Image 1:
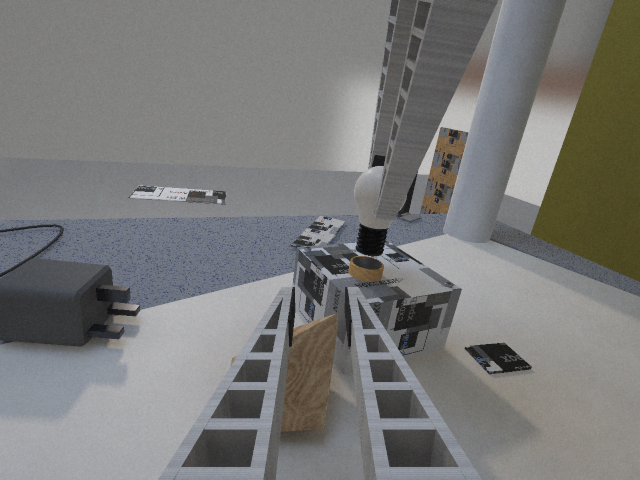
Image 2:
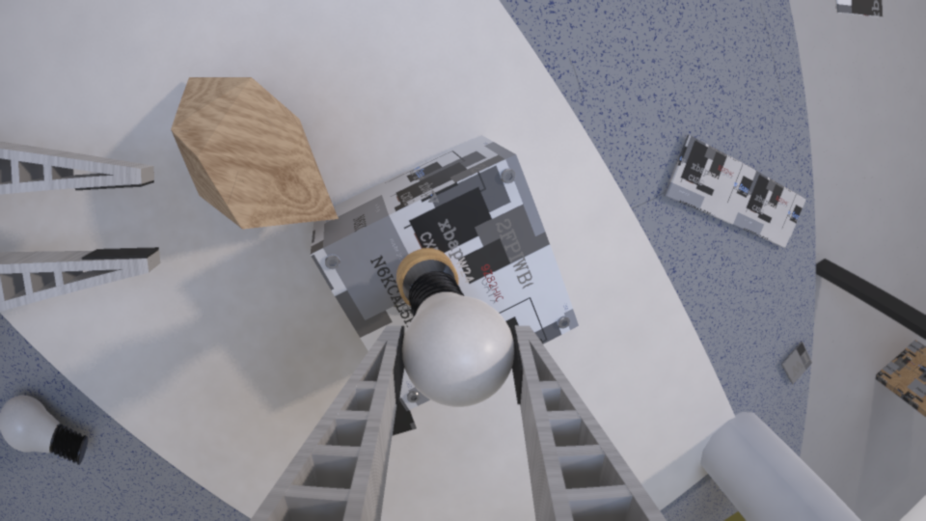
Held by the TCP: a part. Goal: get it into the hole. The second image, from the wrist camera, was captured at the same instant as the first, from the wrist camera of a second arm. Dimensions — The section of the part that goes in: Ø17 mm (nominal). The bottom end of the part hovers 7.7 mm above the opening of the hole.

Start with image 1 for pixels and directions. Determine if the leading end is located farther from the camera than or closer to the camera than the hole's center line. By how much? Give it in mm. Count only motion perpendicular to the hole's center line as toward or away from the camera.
0.0 mm
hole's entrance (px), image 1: (367, 262)
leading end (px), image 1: (369, 250)
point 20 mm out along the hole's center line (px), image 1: (373, 231)
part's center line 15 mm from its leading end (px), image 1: (373, 227)
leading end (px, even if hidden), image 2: (433, 293)
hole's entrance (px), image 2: (429, 284)
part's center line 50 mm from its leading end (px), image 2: (471, 382)
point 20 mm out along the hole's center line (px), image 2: (440, 311)
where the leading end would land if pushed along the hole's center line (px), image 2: (429, 283)
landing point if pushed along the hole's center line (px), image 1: (366, 262)
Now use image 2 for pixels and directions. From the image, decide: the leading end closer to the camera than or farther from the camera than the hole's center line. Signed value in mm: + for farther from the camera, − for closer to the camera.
-0.2
